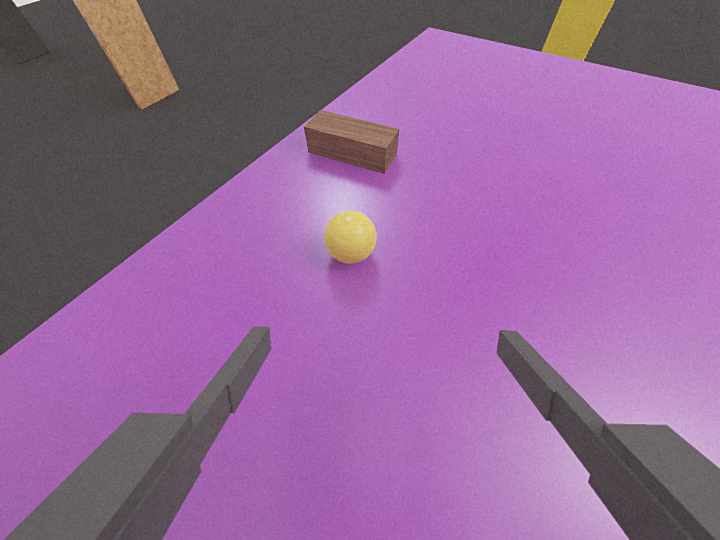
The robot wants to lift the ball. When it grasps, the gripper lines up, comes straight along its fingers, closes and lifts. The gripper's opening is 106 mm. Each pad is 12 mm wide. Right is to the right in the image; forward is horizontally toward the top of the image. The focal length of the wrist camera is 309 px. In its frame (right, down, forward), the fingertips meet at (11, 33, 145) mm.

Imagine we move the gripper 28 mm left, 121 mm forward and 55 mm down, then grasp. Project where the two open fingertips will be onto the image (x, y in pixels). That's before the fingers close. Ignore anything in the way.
(277, 225) and (404, 226)

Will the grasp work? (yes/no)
yes
